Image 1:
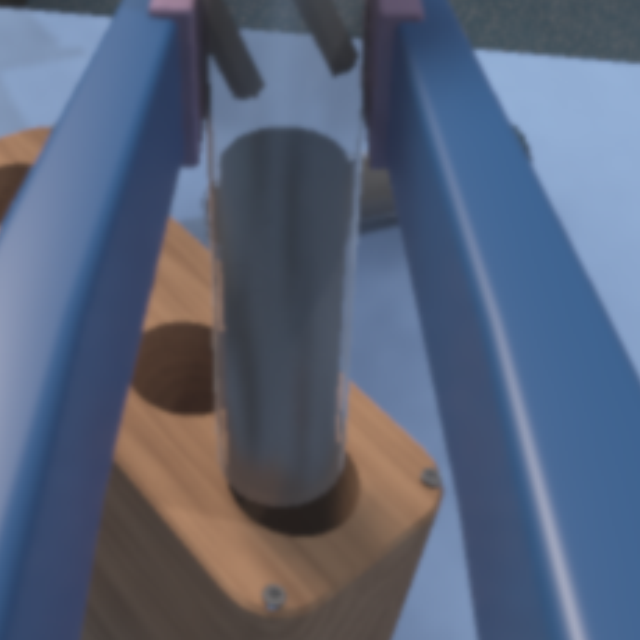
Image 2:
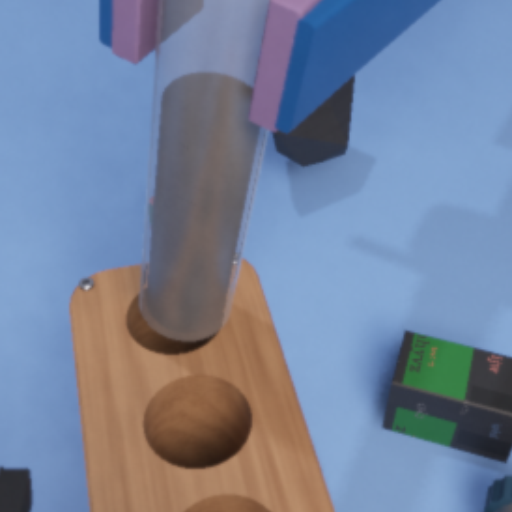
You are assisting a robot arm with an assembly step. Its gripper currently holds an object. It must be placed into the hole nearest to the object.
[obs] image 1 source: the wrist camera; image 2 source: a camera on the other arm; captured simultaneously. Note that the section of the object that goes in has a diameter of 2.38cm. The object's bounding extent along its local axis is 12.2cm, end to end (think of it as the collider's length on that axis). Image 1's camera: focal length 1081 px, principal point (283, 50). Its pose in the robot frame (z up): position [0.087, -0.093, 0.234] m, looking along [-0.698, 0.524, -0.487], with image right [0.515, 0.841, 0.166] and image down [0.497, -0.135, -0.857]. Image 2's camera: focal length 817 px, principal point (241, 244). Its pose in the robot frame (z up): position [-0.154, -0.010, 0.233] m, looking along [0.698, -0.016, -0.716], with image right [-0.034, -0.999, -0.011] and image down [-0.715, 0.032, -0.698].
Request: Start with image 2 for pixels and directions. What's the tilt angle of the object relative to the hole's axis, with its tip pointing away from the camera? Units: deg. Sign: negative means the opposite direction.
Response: 5
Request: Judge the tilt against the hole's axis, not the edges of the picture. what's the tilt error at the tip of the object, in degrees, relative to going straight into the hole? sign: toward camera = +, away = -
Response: -5°
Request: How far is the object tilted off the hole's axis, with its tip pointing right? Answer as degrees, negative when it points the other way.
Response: -8
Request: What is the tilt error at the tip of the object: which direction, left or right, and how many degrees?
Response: Left, 8°
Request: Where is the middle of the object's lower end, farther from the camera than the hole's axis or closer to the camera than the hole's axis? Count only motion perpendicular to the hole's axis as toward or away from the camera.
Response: Closer
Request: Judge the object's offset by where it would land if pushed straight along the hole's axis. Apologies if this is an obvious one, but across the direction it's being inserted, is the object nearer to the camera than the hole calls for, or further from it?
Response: nearer
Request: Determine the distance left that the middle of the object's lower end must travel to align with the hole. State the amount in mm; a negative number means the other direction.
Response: 2.9
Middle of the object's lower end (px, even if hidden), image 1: (281, 454)
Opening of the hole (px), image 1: (293, 476)
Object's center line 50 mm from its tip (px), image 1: (283, 247)
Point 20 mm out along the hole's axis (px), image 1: (312, 402)
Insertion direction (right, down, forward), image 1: [-0.17, 0.86, 0.49]
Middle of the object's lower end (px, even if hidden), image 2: (185, 304)
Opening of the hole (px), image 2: (175, 315)
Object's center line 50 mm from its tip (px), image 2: (204, 166)
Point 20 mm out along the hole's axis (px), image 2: (169, 264)
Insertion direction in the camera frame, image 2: [0.01, 0.70, 0.72]
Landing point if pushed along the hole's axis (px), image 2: (186, 319)
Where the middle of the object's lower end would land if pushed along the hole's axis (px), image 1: (275, 476)
